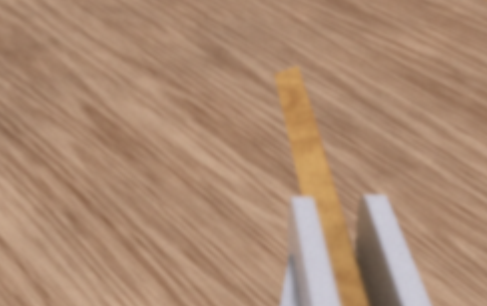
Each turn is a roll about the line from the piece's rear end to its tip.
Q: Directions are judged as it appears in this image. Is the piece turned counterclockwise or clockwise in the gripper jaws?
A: counterclockwise
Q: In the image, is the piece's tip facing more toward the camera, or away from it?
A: away
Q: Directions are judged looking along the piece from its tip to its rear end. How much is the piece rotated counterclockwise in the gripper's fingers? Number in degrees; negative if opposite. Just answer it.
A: -17
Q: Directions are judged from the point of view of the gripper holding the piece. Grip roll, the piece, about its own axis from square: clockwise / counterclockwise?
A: counterclockwise
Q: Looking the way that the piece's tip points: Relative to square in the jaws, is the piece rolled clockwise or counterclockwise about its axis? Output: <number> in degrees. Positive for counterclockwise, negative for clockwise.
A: 17
